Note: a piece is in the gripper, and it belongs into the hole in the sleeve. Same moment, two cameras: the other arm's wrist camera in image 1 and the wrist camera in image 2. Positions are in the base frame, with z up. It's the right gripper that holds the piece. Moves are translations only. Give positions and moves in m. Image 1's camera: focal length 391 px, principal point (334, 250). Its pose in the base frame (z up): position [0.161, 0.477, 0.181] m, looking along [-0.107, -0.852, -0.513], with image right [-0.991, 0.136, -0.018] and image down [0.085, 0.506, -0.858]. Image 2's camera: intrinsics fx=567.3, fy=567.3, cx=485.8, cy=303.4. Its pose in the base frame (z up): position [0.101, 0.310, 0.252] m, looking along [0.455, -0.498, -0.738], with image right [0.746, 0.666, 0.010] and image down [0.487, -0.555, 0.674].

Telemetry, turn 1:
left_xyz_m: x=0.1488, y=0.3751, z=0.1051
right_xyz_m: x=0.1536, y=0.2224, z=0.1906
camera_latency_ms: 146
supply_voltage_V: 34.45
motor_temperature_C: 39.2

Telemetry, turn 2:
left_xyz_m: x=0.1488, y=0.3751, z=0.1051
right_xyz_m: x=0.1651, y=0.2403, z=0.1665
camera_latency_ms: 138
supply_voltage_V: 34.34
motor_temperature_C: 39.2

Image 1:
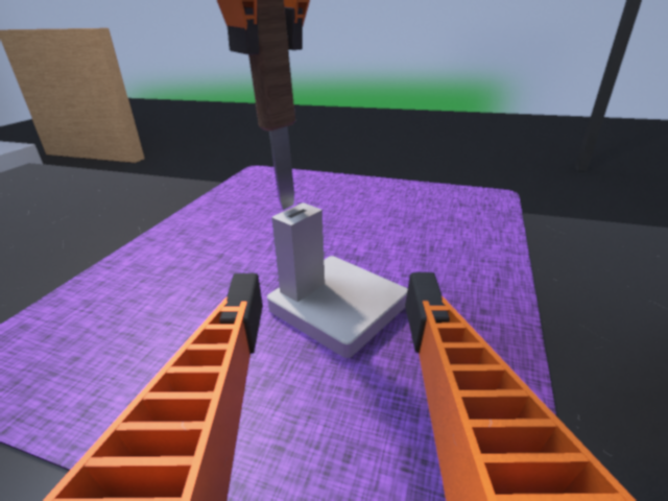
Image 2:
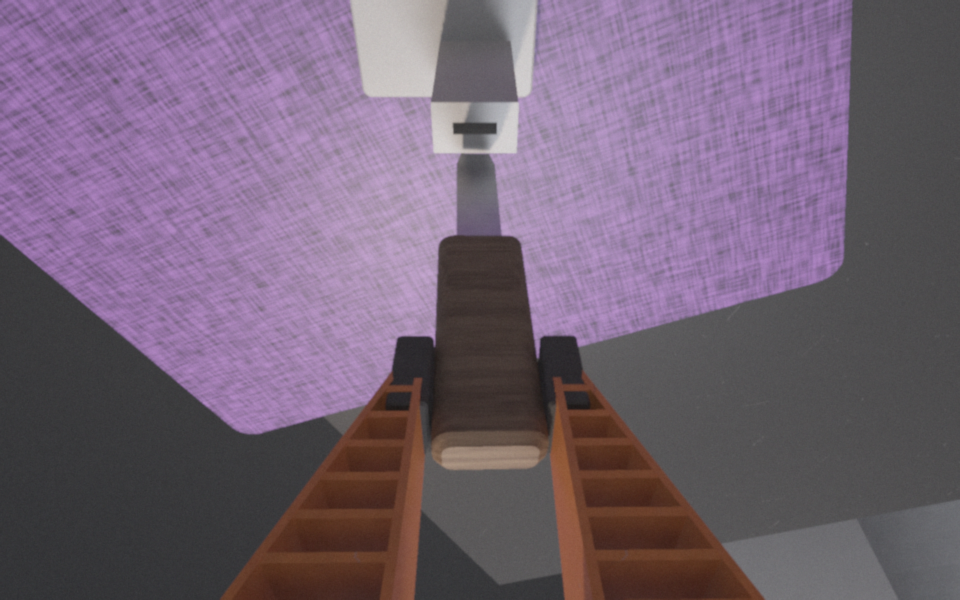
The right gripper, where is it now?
x=0.1651, y=0.2403, z=0.1665
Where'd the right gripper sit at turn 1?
x=0.1536, y=0.2224, z=0.1906
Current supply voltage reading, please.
34.34 V
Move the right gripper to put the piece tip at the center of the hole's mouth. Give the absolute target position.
x=0.1595, y=0.2467, z=0.1647
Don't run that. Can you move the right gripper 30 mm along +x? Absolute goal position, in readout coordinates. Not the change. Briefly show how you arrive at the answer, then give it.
Now at x=0.1651, y=0.2403, z=0.1665
Move by x=0.0300, y=0.0000, z=0.0000
x: 0.1651 + 0.0300 = 0.1951
y: 0.2403 + 0.0000 = 0.2403
z: 0.1665 + 0.0000 = 0.1665
Answer: x=0.1951, y=0.2403, z=0.1665
